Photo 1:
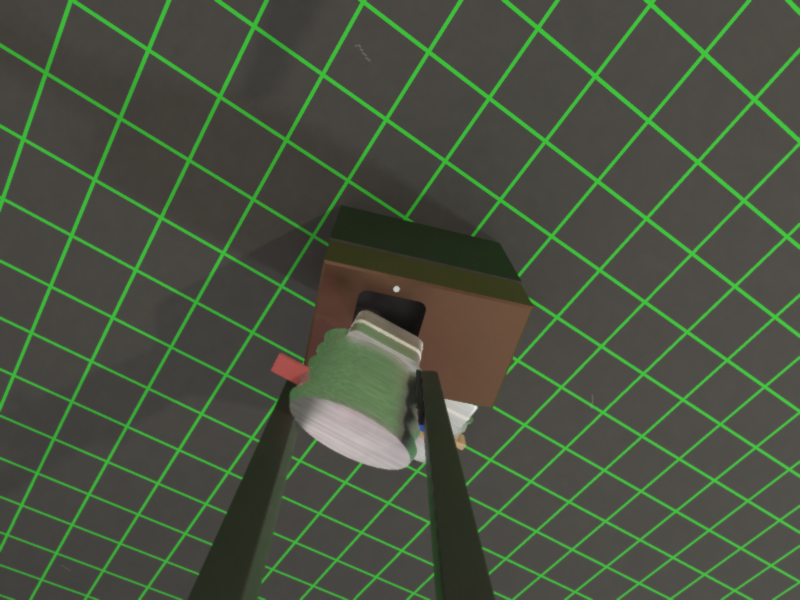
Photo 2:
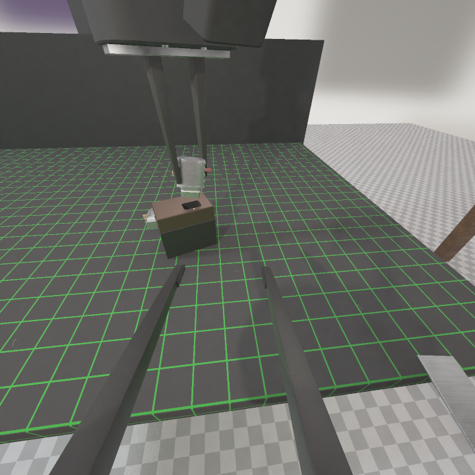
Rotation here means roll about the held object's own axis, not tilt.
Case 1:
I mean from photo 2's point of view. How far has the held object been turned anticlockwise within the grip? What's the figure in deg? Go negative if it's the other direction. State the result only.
-26

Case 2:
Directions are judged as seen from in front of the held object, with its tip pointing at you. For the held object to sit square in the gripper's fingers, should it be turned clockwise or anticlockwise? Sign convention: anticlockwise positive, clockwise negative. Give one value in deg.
-26

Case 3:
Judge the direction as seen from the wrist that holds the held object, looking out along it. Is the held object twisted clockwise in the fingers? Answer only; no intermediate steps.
Yes

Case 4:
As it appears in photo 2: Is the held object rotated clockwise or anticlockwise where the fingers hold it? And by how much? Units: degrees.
Clockwise, 26 degrees
